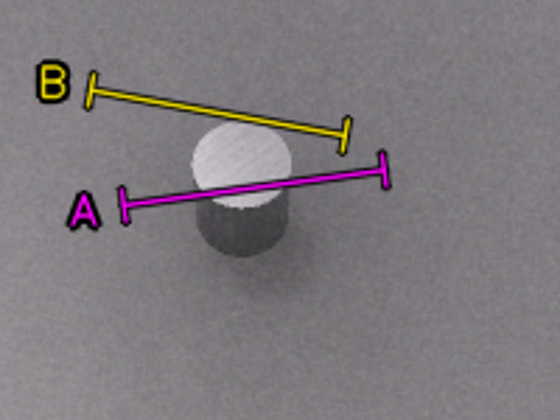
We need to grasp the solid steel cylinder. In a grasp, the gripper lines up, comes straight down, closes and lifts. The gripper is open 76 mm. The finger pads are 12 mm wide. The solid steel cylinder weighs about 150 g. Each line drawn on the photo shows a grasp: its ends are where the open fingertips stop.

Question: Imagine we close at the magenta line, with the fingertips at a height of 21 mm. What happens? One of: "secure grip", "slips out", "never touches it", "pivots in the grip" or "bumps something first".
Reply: secure grip
